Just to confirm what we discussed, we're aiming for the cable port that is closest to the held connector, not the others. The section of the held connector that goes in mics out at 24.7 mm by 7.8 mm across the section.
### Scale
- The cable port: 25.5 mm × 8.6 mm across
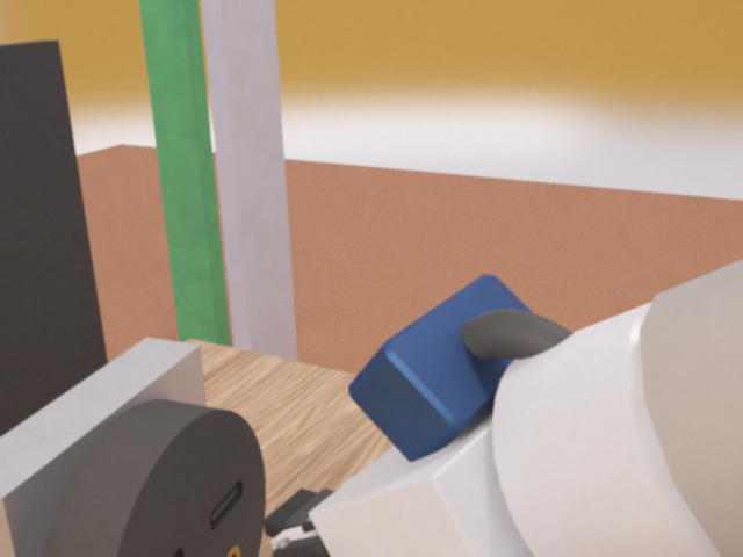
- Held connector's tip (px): [284, 511]
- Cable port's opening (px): [226, 504]
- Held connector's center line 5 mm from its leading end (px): [294, 514]
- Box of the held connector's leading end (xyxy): [262, 486, 304, 537]
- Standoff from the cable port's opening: 25 mm
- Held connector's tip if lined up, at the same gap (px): [284, 516]
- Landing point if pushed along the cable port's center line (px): [226, 498]
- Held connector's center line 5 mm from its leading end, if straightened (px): [296, 513]
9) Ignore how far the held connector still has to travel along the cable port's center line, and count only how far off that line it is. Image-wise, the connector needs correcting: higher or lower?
Lower
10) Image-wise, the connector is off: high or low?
High
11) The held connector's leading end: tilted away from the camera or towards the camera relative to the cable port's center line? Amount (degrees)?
Away, 12°
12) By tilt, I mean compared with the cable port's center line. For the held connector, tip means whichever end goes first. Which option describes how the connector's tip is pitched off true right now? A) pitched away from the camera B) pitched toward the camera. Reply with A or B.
A
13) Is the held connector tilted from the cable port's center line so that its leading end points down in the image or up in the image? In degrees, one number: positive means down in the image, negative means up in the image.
-6
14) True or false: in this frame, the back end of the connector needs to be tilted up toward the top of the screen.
True
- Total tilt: 13°
